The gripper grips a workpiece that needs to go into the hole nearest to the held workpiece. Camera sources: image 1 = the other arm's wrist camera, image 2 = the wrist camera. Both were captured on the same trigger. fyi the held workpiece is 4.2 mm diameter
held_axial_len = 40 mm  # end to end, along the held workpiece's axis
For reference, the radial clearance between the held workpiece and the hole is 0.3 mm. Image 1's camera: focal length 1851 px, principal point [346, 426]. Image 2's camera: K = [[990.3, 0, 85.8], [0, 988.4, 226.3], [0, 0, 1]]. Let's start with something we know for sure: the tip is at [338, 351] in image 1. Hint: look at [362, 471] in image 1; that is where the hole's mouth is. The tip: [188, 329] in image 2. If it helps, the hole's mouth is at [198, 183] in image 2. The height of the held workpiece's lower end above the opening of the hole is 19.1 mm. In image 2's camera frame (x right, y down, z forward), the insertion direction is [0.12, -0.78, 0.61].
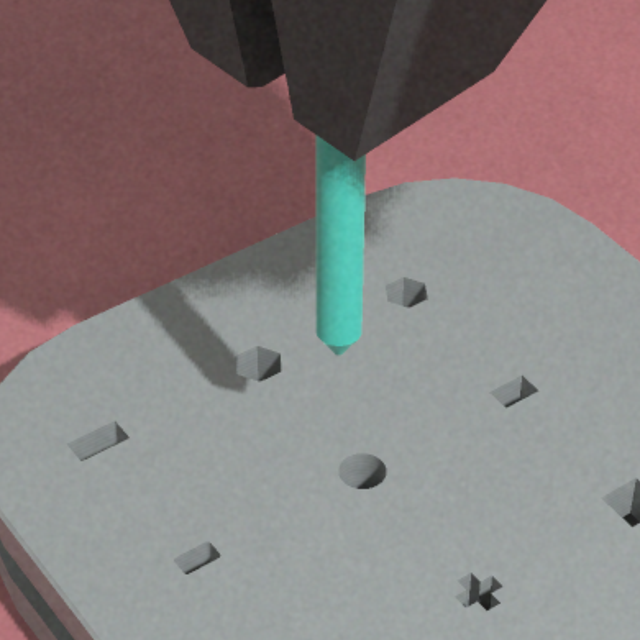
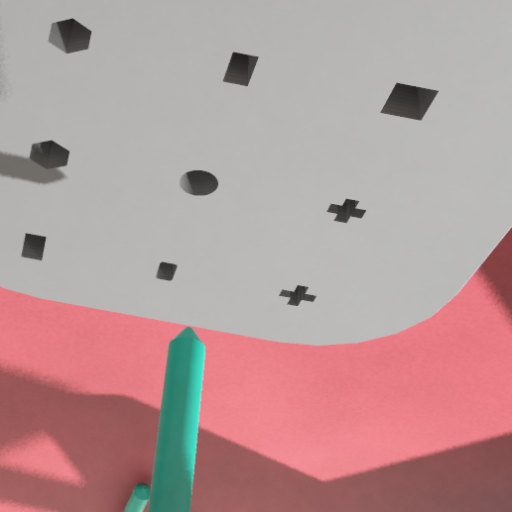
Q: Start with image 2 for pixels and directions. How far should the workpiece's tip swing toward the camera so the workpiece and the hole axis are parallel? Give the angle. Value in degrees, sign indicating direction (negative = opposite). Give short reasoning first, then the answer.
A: Tip at [188, 329]
20 mm back along its center line: [171, 490]
If it were straight, that would be at [177, 494]
The difference has a component of 3.2 px toward the camera
At about 4.02 px/mm, that's 3.2 / 4.02 = 0.8 mm
Its back end leans asin(0.8 / 20) = 2° that way, so its tip points away from the camera
Answer: 2

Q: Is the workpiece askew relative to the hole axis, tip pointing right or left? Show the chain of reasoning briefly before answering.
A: Tip at [188, 329]
20 mm back along its center line: [171, 490]
If it were straight, that would be at [177, 494]
The difference has a component of 6.4 px left
At about 9.87 px/mm, that's 6.4 / 9.87 = 0.6 mm
Its back end leans asin(0.6 / 20) = 2° that way, so its tip points right
Answer: Right

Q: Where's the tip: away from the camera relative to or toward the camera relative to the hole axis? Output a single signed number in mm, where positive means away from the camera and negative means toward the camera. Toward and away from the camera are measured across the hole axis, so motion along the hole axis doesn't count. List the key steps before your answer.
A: Image 2: tip at [188, 329], hole at [198, 183]
Image 1: tip at [338, 351], hole at [362, 471]
Let g be the gap along the axis, d the offset away from image 2's camera, and s the offset to the right in image 2
s ≈ 0.1 mm
In image 2 it looks 16.8 mm out along the axis: 0.76 g + 0.66 d = 16.8
In image 1 it looks 10.9 mm out along the axis: 0.67 g - 0.54 d - 0.5 s = 10.9
Solving: g = 19.1 mm, d = 3.4 mm
Answer: 3.4
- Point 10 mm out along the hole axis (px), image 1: [363, 401]
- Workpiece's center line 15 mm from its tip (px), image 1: [340, 220]
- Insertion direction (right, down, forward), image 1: [-0.01, 0.69, 0.72]
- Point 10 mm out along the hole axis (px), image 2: [194, 247]
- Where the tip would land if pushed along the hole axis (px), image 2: [197, 201]
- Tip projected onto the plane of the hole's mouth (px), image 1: [337, 490]
